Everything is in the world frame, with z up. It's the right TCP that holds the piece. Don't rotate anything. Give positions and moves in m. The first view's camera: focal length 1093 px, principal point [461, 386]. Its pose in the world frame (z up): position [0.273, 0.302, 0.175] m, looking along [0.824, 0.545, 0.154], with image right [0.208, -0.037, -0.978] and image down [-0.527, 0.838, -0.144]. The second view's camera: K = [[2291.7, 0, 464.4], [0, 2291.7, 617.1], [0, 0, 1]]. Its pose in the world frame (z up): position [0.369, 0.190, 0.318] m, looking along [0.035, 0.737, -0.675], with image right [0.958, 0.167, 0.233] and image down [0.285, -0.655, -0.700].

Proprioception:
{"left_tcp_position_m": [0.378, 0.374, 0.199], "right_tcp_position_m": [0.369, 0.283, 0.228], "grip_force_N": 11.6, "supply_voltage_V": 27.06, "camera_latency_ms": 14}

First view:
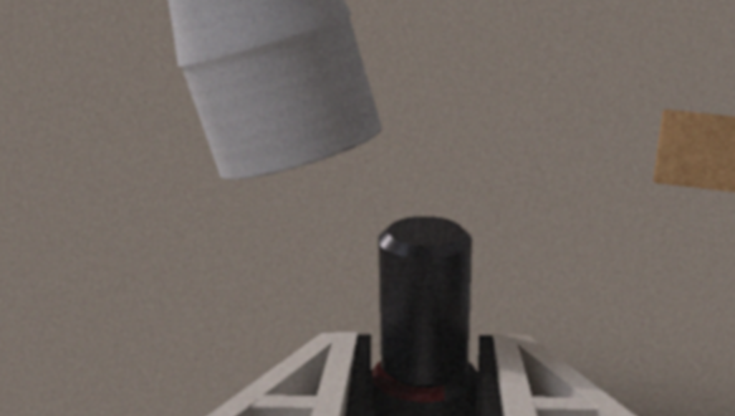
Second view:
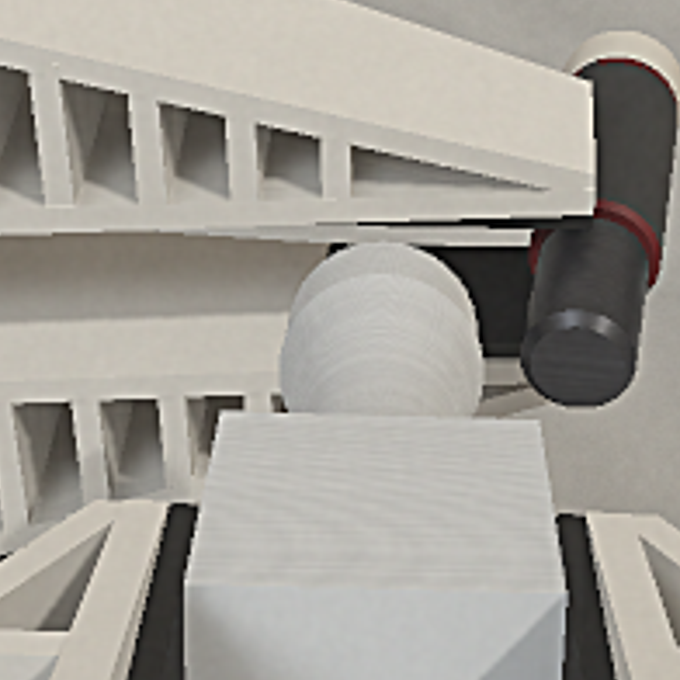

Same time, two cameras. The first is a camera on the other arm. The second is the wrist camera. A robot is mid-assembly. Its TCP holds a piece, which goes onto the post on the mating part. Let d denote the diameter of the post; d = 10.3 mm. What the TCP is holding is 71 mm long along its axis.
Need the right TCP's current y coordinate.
0.283 m
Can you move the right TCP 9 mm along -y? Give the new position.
[0.369, 0.274, 0.228]
